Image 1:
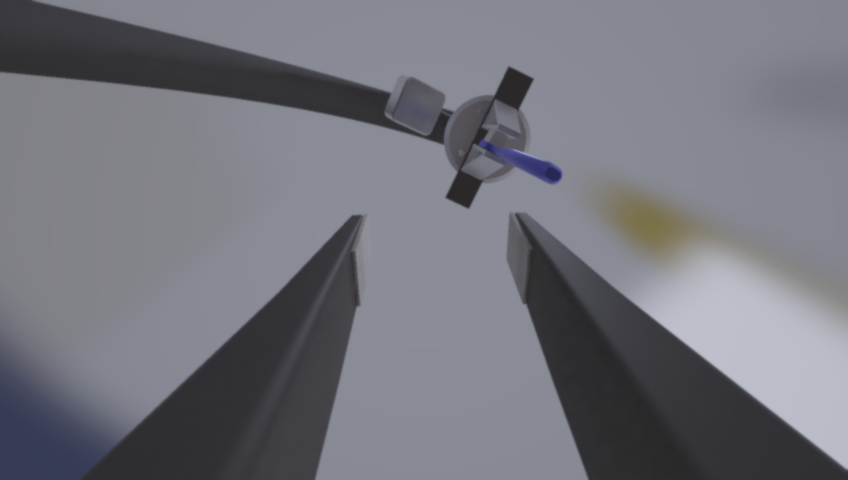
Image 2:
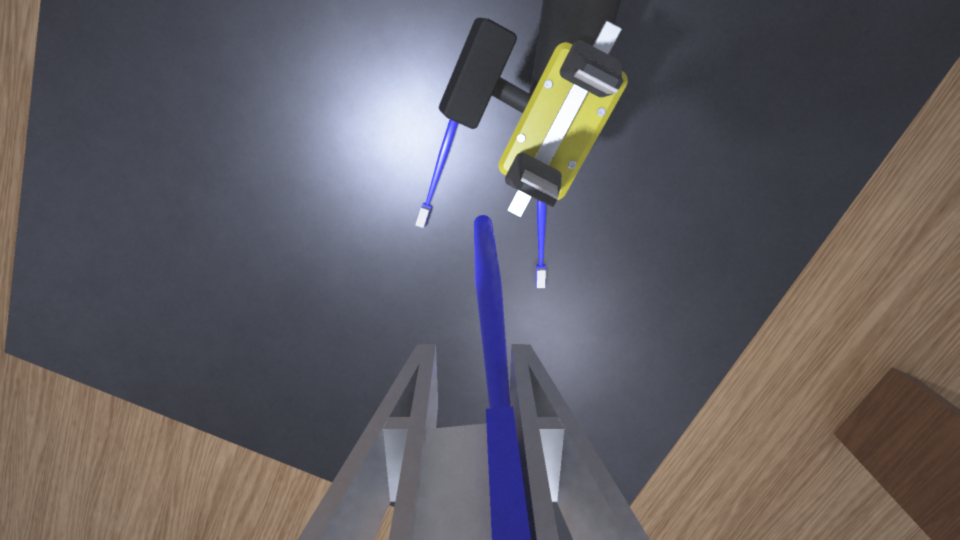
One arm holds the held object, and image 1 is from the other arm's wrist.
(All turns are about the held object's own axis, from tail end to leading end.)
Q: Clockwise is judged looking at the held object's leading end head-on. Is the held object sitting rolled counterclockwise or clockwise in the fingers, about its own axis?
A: clockwise
